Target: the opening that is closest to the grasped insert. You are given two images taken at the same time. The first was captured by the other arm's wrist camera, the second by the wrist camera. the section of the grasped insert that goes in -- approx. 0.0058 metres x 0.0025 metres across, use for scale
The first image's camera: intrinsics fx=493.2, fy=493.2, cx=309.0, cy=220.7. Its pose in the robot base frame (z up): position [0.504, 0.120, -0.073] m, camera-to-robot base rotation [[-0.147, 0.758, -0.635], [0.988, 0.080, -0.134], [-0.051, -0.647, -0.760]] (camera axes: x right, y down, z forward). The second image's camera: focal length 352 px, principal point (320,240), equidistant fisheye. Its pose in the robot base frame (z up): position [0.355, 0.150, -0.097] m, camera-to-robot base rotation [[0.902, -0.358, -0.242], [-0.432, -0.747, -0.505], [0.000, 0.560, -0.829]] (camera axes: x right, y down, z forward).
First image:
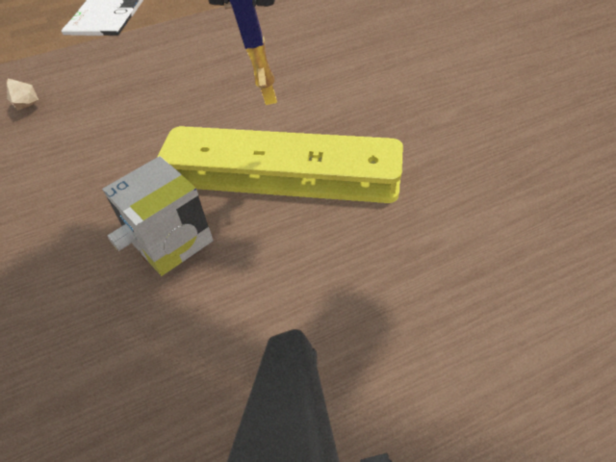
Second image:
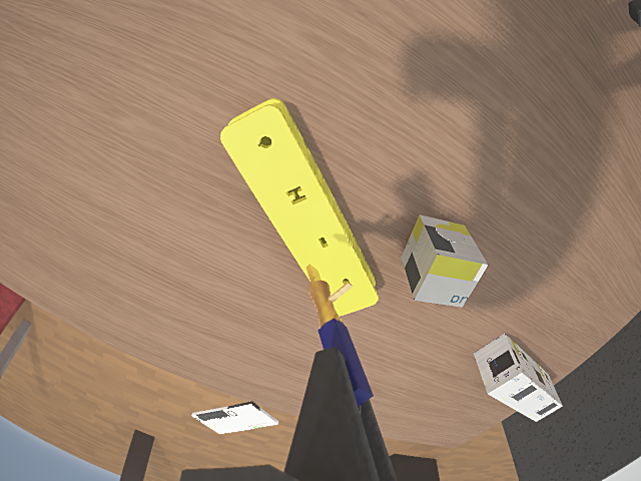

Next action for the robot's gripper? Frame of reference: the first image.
Swing the grasped insert's back end 6.3° right and 10.9° farther from the camera, pivoting on its leading end. Roll it 15.2° clockwise, as seen from its back end. Move the grasped insert 10.0 mm left and 2.1 mm farther from the camera. Then guide it straight in.

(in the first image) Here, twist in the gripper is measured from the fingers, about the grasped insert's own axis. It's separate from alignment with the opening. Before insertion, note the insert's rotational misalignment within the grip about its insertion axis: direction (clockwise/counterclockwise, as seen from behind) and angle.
Counterclockwise, 15.5°

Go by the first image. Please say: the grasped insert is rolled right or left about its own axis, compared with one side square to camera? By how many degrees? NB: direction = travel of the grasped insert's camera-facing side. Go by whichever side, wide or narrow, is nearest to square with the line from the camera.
Hard to tell from this view: probably between 25.0° left and 8.0° right. I'd look again from closer, or from another side.

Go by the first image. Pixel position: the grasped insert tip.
(271,102)

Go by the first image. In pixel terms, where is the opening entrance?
(259,153)

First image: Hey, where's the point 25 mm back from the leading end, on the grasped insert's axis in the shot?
(260,63)

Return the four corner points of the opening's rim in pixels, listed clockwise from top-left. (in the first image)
(253,150), (265,151), (264,155), (252,154)

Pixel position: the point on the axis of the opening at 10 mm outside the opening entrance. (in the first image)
(256,138)

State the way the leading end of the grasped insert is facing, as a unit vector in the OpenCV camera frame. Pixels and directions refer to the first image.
[0.13, 0.47, 0.87]

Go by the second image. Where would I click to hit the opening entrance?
(323,242)

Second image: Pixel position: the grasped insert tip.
(311,268)

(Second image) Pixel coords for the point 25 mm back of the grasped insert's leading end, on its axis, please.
(324,305)

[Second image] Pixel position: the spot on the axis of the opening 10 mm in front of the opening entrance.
(323,253)

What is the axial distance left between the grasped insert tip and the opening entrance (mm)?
32.9

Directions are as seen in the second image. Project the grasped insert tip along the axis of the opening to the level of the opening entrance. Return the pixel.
(313,228)

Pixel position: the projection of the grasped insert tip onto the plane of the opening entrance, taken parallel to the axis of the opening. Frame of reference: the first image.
(277,152)

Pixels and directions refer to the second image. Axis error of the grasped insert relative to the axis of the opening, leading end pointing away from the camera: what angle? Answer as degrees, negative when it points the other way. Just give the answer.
2.9

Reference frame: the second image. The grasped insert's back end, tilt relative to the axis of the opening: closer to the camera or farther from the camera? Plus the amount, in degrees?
2.9° closer
